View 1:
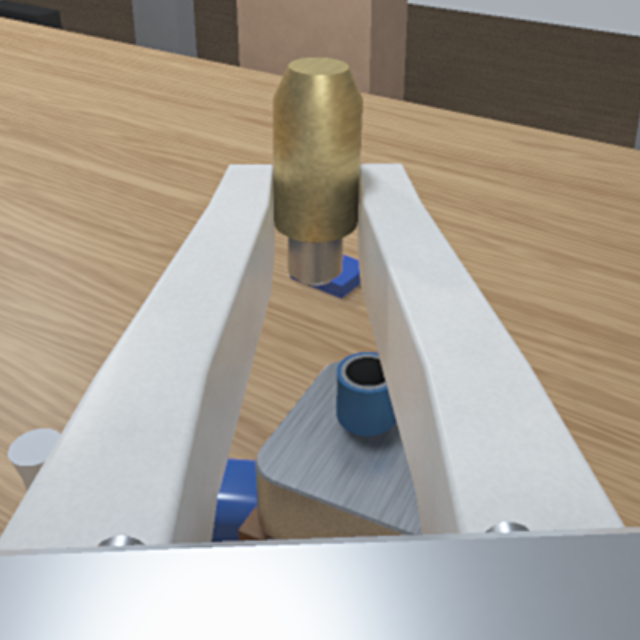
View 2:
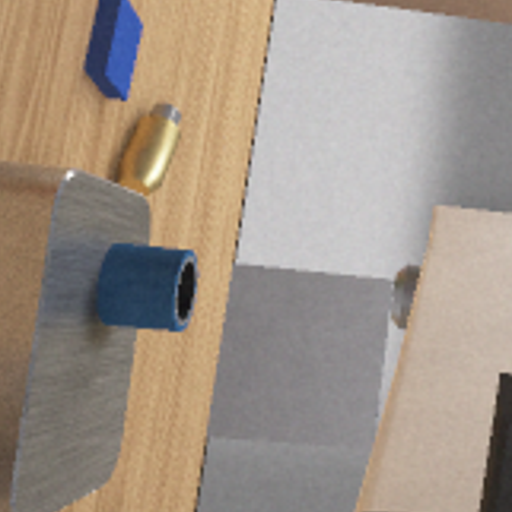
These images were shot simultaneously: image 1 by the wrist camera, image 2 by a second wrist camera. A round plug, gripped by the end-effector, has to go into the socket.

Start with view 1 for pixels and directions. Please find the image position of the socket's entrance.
[368, 371]
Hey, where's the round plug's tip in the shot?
[314, 274]
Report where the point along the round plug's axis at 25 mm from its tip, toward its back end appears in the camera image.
[316, 176]
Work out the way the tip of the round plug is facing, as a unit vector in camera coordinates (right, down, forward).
[-0.04, 0.91, 0.41]
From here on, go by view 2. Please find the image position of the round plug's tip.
[393, 295]
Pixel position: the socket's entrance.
[186, 291]
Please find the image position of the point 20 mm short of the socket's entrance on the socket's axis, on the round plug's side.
[281, 300]
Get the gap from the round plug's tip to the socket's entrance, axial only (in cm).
4.46
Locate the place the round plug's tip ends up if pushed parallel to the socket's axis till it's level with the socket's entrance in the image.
[151, 270]
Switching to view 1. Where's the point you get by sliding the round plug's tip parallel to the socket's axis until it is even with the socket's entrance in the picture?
[315, 426]
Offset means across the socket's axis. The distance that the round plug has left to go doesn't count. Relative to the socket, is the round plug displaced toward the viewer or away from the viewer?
Toward the viewer
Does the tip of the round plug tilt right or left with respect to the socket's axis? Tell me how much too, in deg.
1° left
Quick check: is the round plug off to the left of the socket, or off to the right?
It's off to the left.
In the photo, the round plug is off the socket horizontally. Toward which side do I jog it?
The right side
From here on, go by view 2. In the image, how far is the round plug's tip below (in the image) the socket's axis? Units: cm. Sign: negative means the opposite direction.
-0.34
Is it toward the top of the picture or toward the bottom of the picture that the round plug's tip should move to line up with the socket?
Down
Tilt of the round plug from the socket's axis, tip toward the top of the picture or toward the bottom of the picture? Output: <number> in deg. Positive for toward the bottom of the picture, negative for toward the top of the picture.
-1
